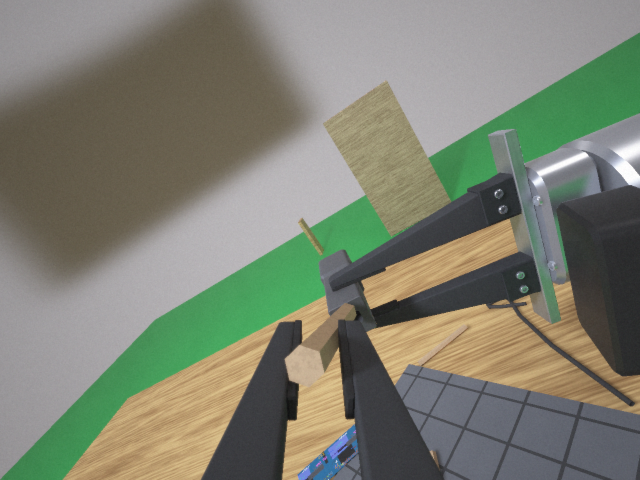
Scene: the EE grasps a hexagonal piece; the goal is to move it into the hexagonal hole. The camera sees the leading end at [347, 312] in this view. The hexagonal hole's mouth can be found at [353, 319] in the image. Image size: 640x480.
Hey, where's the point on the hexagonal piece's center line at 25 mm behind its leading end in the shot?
[340, 320]
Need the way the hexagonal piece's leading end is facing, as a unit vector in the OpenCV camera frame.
[0.16, 0.06, 0.98]
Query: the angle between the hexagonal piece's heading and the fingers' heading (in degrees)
26.2
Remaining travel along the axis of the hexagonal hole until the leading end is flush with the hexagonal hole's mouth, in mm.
3 mm
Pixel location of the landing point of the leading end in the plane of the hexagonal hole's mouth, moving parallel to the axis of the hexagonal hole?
[346, 309]
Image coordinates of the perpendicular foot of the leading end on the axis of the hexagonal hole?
[353, 322]
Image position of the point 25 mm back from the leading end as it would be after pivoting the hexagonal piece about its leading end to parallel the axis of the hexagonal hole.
[355, 341]
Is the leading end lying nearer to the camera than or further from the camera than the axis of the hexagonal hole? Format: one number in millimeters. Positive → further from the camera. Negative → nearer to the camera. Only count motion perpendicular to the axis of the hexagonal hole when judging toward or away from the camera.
-6
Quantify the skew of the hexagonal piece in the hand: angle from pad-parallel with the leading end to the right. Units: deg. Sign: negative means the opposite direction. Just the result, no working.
10.5
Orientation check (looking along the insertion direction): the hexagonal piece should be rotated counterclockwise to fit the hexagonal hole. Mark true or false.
True
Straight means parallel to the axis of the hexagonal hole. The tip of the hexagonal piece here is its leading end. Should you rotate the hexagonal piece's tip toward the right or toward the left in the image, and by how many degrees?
Toward the left, 7.3°
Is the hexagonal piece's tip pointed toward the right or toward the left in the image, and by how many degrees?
Toward the right, 7.3°
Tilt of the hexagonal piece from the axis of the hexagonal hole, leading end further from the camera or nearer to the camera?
Further
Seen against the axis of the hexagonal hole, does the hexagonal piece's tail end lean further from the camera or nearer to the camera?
Nearer
